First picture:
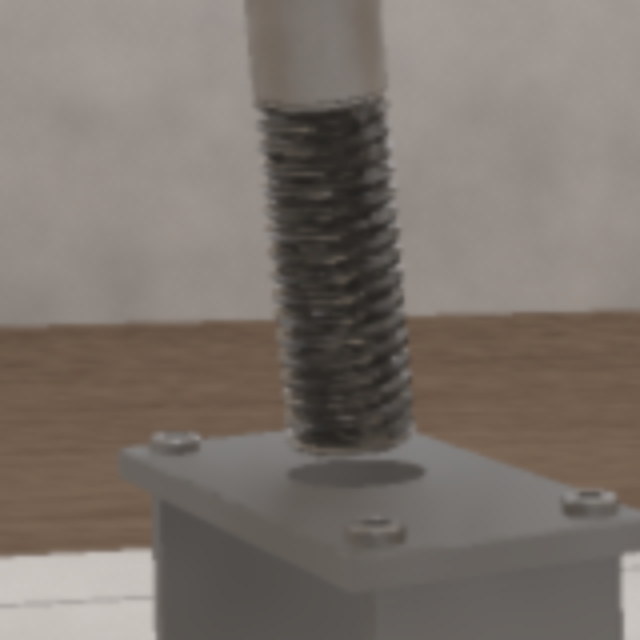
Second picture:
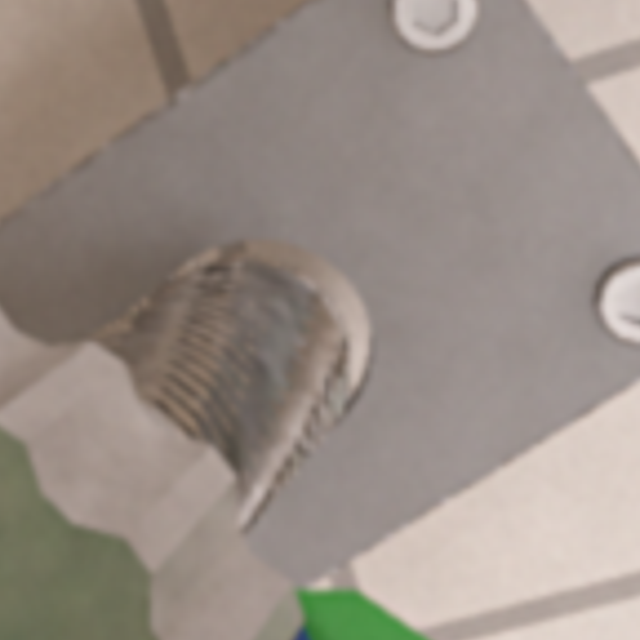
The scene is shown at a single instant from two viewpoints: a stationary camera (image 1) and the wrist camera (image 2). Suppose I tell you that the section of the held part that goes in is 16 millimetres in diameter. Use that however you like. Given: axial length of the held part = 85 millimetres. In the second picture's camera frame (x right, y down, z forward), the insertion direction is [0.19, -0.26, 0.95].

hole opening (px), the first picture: (356, 472)
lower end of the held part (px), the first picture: (350, 435)
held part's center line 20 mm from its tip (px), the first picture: (336, 275)
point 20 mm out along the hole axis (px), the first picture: (353, 306)
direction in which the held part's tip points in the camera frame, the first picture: [0.07, 0.96, 0.28]
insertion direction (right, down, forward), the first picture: [0.02, 1.00, 0.09]
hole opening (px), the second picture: (257, 348)
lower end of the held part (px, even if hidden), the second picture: (248, 357)
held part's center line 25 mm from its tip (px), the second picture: (160, 440)
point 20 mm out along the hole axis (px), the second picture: (252, 420)
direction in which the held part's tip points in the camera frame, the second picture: [0.38, -0.23, 0.90]
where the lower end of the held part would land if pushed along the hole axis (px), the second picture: (249, 341)
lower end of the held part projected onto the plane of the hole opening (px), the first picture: (351, 473)
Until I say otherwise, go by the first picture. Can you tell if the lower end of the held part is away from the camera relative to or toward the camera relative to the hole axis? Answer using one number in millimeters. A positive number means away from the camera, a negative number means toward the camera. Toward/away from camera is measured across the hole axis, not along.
-0.5
